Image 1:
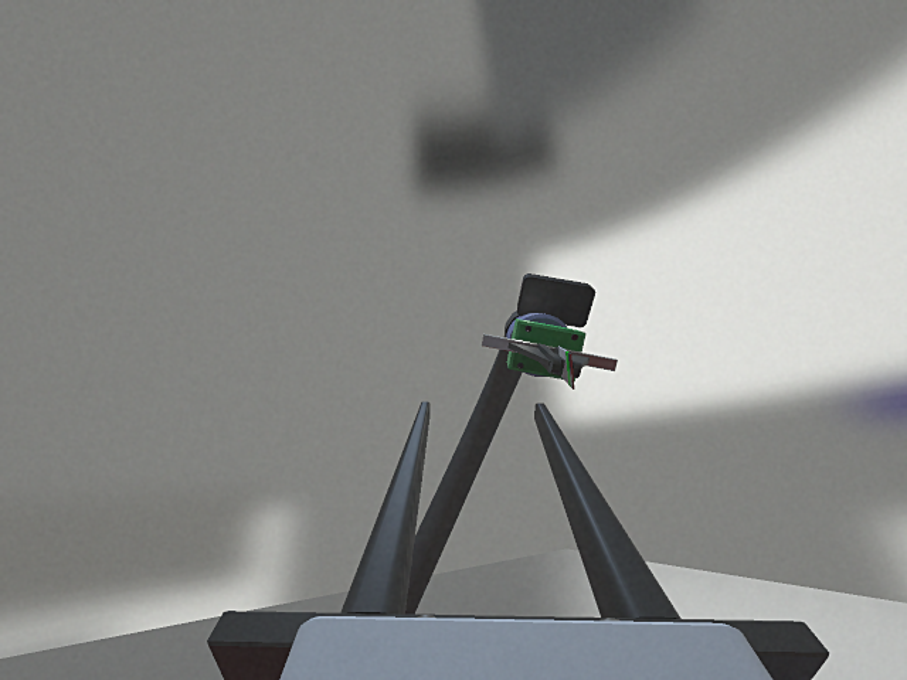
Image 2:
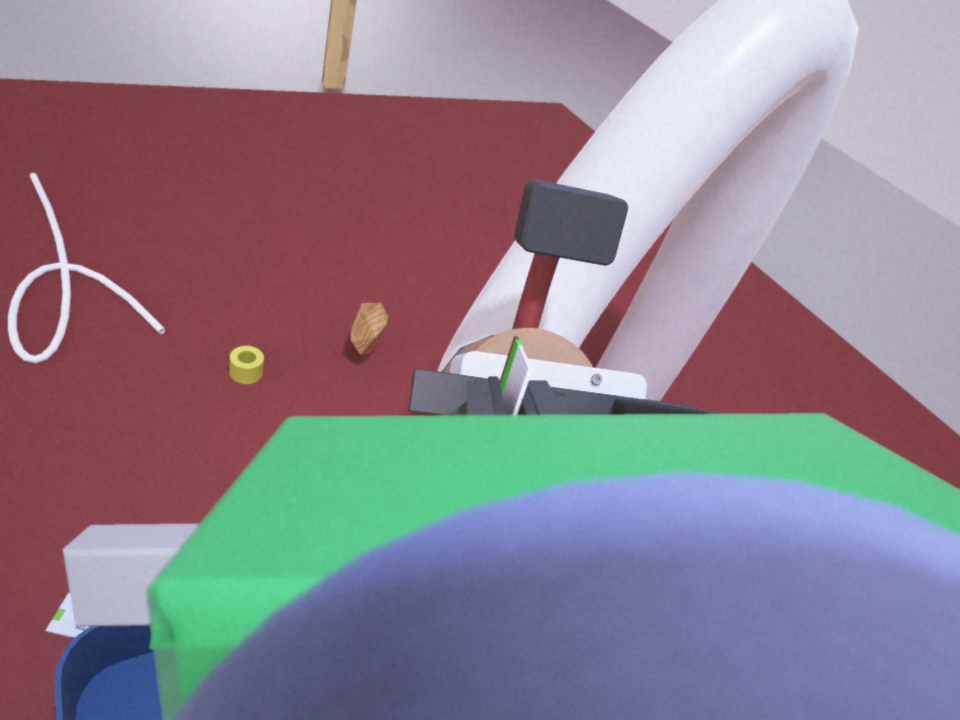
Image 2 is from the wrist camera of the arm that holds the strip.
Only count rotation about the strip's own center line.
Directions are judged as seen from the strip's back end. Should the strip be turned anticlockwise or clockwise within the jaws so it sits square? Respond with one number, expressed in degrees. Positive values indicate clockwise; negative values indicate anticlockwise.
-17
